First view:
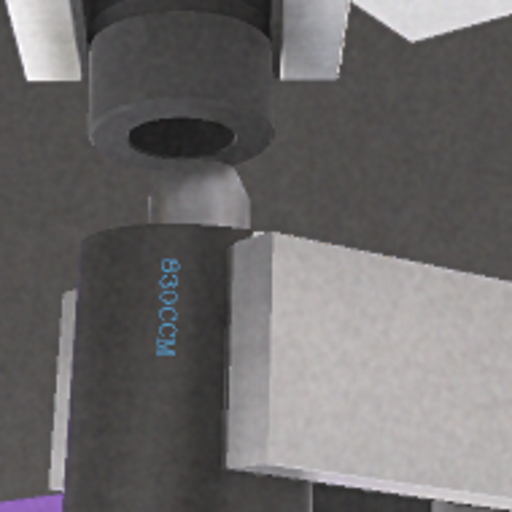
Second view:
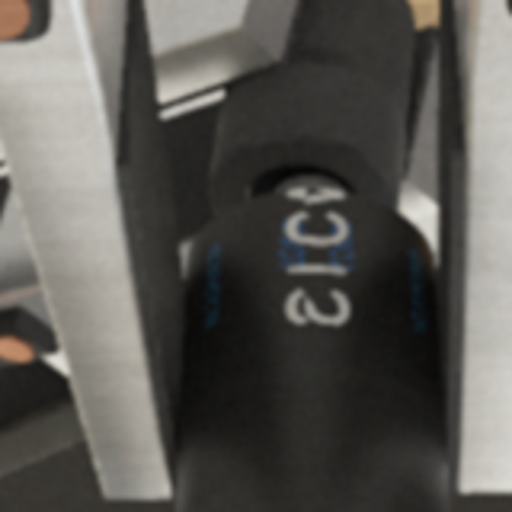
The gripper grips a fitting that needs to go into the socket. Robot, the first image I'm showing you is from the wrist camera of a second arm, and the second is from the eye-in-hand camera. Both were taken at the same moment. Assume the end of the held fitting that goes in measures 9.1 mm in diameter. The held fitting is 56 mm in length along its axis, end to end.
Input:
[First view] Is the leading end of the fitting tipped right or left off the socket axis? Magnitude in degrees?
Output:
2.9 degrees right
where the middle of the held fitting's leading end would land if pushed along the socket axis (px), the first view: (200, 148)
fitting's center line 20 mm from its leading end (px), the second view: (311, 390)
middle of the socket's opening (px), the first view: (181, 139)
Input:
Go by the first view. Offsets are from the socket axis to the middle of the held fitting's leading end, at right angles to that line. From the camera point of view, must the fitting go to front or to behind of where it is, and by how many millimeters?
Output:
To front, 2.3 mm
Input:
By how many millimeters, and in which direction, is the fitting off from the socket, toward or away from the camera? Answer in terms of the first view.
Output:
2.3 mm away from the camera
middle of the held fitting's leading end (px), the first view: (200, 169)
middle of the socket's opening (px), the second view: (303, 201)
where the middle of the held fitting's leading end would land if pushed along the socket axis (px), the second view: (312, 182)
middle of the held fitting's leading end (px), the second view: (310, 199)
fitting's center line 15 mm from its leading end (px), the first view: (193, 336)
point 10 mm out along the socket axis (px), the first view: (181, 245)
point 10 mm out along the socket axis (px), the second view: (291, 291)
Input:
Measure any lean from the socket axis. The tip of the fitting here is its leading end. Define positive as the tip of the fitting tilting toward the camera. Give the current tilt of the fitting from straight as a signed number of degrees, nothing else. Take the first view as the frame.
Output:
5.0
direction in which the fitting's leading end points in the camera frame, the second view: [0.03, -0.78, 0.63]
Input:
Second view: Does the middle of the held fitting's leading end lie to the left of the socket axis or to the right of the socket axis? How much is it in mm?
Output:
0.6 mm right
